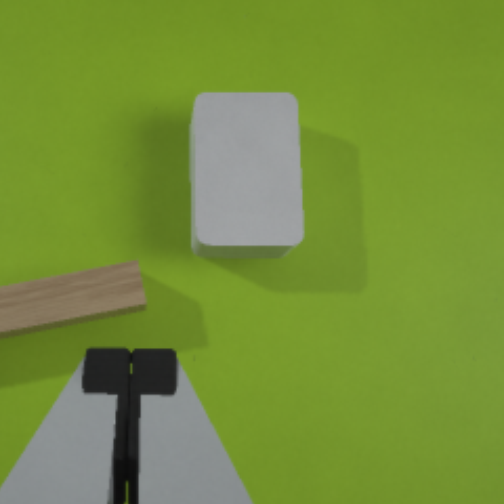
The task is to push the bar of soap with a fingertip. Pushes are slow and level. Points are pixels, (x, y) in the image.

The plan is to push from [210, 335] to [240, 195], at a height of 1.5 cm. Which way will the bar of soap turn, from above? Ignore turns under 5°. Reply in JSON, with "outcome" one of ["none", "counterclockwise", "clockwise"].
{"outcome": "none"}
